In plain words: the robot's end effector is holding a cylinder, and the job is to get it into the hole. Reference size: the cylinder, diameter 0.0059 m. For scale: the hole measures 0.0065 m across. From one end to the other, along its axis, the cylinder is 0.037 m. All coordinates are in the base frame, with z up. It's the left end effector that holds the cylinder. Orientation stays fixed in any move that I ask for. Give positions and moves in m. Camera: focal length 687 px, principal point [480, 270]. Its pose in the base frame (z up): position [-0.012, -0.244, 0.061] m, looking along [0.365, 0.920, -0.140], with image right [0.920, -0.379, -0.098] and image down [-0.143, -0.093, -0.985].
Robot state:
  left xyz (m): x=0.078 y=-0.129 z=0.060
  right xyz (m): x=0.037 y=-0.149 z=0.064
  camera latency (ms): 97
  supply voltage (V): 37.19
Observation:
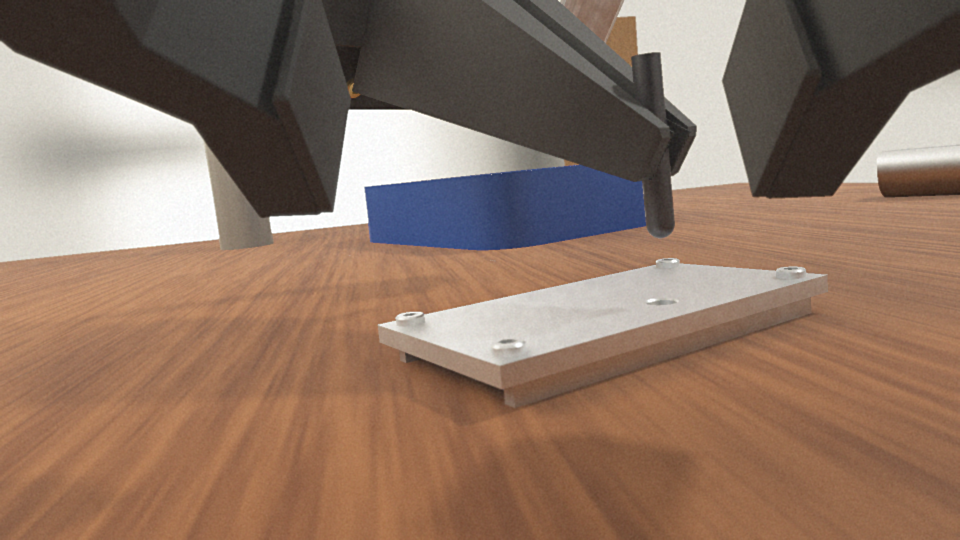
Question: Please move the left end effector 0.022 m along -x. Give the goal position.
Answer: x=0.056 y=-0.129 z=0.060
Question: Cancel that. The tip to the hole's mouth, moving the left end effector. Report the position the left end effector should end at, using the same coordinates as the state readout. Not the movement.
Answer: x=0.077 y=-0.128 z=0.046
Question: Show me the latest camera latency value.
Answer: 97 ms
